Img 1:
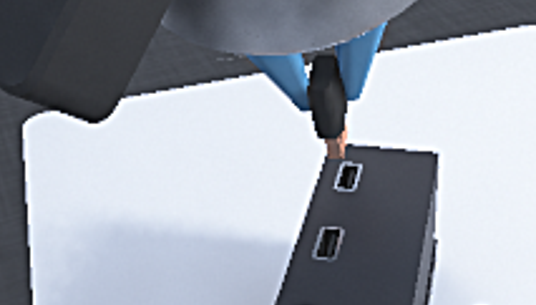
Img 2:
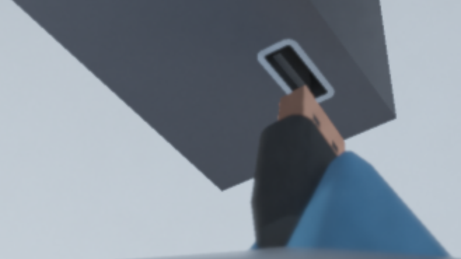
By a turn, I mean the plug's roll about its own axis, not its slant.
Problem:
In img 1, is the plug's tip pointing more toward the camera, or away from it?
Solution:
away
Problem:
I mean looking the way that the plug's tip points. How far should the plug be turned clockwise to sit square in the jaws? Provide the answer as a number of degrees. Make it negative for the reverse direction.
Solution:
-19.1
